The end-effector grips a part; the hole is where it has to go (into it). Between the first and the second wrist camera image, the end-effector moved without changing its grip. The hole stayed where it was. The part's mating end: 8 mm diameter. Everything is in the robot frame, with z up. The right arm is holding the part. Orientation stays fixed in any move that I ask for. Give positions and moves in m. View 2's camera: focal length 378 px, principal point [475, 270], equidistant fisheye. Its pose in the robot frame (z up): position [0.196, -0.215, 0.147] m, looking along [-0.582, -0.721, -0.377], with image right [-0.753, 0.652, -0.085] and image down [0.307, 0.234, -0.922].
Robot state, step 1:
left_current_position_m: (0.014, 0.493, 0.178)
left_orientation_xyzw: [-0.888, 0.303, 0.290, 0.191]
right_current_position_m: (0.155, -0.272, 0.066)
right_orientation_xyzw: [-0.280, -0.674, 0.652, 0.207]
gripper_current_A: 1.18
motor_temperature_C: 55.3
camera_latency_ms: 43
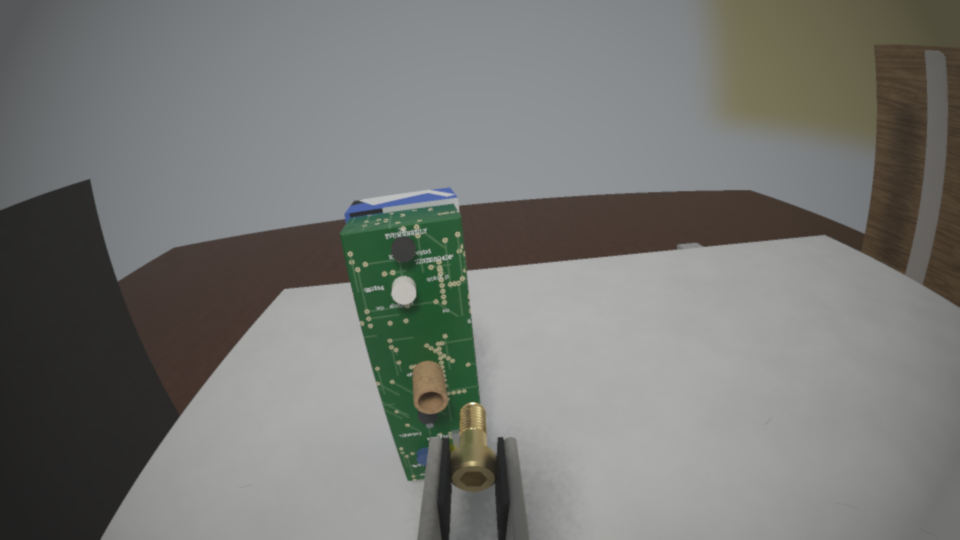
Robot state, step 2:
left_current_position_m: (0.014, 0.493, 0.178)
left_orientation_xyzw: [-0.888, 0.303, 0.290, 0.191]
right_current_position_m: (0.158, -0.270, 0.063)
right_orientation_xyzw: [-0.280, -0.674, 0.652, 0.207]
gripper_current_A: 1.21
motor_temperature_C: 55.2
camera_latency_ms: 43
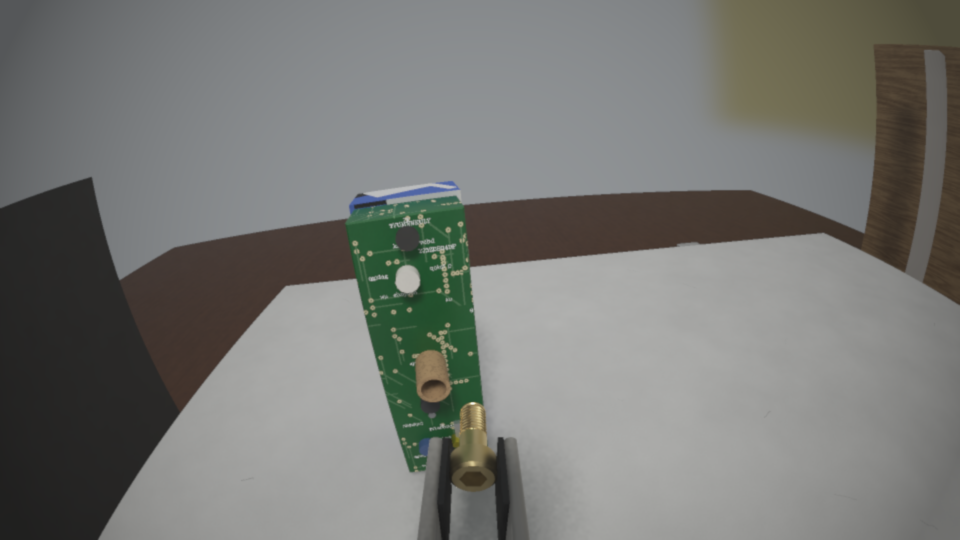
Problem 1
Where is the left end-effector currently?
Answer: (0.014, 0.493, 0.178)
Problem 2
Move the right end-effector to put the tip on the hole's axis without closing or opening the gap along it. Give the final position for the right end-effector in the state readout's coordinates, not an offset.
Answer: (0.167, -0.276, 0.066)
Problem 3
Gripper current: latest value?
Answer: 1.21 A
